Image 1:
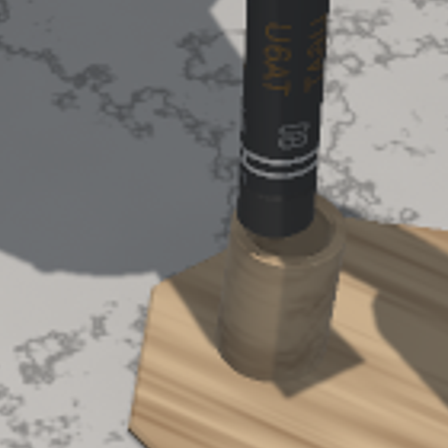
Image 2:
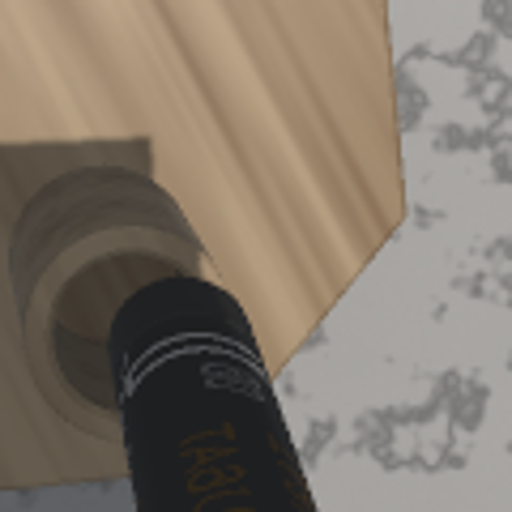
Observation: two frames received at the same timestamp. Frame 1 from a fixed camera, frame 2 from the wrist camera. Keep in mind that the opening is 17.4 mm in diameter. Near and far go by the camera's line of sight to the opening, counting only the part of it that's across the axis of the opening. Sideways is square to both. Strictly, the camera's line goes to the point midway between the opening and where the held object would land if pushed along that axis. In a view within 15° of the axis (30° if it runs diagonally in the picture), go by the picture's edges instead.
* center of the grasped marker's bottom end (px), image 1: (275, 218)
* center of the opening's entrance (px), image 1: (289, 225)
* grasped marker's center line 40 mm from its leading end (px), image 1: (285, 43)
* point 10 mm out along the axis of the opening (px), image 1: (295, 188)
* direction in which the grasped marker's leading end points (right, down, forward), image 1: [0.03, 0.67, 0.74]
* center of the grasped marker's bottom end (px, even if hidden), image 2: (179, 342)
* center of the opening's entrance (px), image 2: (132, 335)
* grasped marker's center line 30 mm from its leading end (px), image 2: (218, 484)
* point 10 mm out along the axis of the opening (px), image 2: (143, 363)
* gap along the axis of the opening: 4 mm
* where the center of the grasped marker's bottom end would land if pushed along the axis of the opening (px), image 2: (173, 329)
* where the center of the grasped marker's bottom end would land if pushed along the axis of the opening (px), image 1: (272, 234)
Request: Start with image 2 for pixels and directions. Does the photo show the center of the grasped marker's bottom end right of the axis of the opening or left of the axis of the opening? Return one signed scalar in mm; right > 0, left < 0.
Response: 4
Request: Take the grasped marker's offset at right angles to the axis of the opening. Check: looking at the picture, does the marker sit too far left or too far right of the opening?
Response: Too far right
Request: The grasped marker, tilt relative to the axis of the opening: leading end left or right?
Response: right
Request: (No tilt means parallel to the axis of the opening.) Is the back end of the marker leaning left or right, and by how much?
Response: Left, 4°
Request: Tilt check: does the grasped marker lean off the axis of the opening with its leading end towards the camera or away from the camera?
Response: towards
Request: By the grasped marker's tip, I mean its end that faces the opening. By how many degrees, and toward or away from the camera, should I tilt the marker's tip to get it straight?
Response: 7 degrees, away from the camera.
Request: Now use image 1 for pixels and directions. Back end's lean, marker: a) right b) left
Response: b
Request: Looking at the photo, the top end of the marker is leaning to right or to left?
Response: left
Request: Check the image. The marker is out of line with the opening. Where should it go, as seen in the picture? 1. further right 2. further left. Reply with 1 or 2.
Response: 1
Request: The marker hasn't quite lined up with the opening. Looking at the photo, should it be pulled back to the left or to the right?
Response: It should be pulled back to the right.
